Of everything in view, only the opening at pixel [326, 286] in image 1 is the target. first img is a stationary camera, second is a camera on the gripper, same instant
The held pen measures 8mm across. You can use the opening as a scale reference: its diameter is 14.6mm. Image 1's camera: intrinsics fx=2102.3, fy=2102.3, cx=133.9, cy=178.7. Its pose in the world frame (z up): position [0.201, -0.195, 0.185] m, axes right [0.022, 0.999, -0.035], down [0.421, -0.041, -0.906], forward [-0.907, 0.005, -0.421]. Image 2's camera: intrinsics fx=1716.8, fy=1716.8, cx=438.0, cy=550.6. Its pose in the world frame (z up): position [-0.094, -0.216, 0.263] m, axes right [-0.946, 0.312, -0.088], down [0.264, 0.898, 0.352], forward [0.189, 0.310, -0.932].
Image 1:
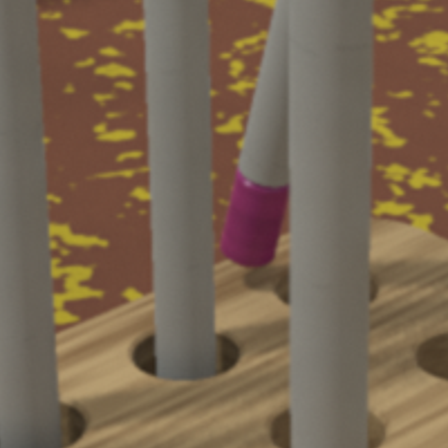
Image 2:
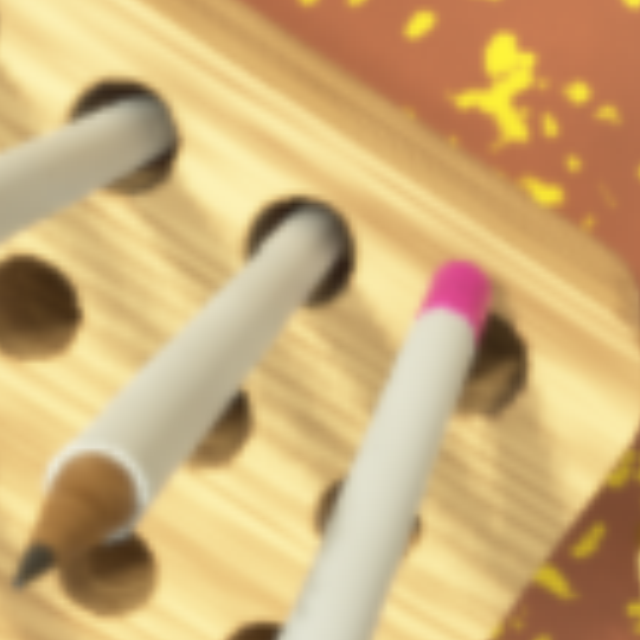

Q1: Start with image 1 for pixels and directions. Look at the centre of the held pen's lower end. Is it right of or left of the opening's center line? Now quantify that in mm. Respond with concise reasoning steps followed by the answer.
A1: Leading end at [246, 255], opening at [326, 286]
Gap along the axis ≈ 4.2 mm
Pushed straight in, it lands at [246, 281]
Its miss has a component of 80.1 px left
Scale that way ≈ 7.05 px/mm
Offset = 80.1 / 7.05 = 11.4 mm
Final answer: left, 11.4 mm

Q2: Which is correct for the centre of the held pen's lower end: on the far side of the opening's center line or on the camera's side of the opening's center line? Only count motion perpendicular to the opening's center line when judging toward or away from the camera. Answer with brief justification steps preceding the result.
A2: Image 1: leading end at [246, 255], opening at [326, 286]
Image 2: leading end at [462, 286], opening at [473, 366]
Let g be the gap along the axis, d the offset away from image 1's camera, and s the offset to the right in image 1
s ≈ -11.4 mm
In image 1 it looks 4.3 mm out along the axis: 0.88 g + 0.47 d + 0.01 s = 4.3
In image 2 it looks -4.0 mm across the axis (right is positive): 0.88 d + 0.47 s = -4.0
Solving: g = 4.2 mm, d = 1.5 mm
Final answer: far side

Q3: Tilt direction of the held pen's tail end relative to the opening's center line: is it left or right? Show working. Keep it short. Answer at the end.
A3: Leading end at [246, 255]
20 mm back along its center line: [274, 138]
If it were straight, that would be at [244, 125]
The difference has a component of 30.2 px right
At about 7.3 px/mm, that's 30.2 / 7.3 = 4.1 mm
Its tail end leans asin(4.1 / 20) = 12° that way, so its leading end points left
Final answer: right

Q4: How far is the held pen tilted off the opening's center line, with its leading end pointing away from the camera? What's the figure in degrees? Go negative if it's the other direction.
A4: 8
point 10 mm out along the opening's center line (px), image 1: [327, 222]
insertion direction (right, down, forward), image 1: [0.04, 0.91, 0.42]
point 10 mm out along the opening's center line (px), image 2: [467, 386]
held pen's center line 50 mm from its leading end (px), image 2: [382, 496]
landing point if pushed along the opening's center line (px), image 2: [465, 279]
